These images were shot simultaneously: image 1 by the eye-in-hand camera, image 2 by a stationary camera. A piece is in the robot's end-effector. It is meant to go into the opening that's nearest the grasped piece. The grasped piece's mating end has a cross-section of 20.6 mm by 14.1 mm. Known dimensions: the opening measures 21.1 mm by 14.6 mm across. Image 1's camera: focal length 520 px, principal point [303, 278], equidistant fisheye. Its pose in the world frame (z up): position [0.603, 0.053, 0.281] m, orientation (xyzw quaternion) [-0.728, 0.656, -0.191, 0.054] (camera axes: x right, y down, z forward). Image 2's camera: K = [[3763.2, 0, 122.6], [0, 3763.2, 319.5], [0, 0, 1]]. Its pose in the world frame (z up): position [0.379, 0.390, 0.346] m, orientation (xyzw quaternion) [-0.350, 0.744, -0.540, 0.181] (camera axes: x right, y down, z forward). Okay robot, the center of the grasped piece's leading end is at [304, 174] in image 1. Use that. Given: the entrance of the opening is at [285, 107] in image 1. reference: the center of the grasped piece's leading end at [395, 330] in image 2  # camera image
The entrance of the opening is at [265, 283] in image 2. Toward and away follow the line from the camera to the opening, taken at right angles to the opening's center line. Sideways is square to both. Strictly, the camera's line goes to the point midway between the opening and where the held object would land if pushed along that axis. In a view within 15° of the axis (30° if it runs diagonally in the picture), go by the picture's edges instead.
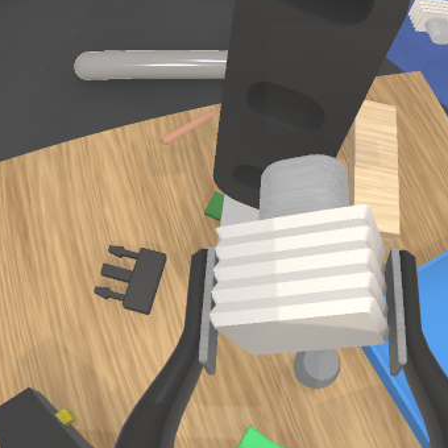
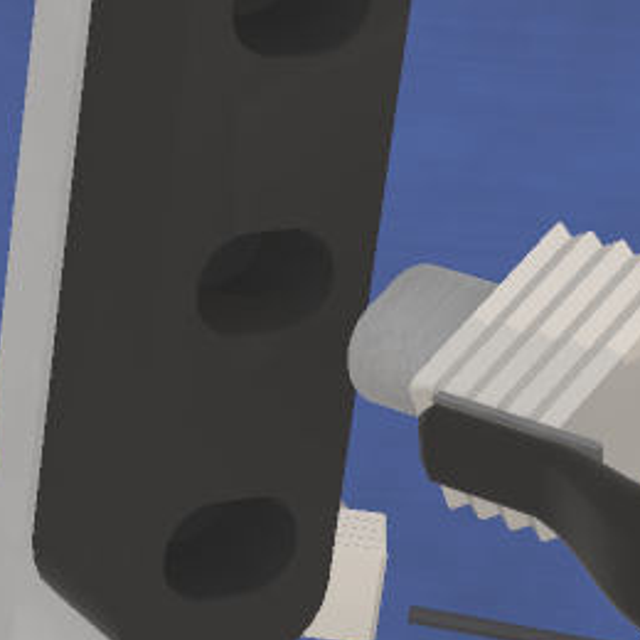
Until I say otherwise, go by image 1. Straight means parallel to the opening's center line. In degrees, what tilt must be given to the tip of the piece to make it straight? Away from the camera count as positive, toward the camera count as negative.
-6°

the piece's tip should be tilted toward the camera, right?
yes

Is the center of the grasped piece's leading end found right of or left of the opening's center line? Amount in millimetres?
10.6 mm right

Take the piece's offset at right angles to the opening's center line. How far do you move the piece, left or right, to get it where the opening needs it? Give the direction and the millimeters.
10.6 mm left

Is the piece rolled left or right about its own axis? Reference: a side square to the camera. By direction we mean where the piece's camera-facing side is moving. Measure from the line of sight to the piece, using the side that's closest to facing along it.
left

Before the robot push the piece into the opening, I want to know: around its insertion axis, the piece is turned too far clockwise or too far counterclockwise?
Too far counterclockwise

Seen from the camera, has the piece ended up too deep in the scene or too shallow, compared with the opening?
Too deep

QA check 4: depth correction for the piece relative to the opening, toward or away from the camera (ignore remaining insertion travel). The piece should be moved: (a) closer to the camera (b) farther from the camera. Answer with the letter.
a

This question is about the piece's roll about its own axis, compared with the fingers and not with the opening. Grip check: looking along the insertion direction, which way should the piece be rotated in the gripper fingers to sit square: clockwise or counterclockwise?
Clockwise

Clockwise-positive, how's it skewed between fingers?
-17°

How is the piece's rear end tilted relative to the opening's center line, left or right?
right

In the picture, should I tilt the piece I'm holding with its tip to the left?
No
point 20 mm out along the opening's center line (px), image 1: [256, 169]
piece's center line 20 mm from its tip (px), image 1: [303, 249]
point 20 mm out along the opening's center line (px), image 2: [348, 338]
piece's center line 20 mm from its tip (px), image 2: [518, 369]
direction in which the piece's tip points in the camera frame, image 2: [-0.73, -0.24, 0.64]
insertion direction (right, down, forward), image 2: [-0.49, -0.36, 0.79]
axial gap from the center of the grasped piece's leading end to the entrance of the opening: 15.4 mm
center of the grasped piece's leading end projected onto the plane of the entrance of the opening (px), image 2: [331, 288]
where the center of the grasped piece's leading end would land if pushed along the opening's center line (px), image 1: [323, 127]
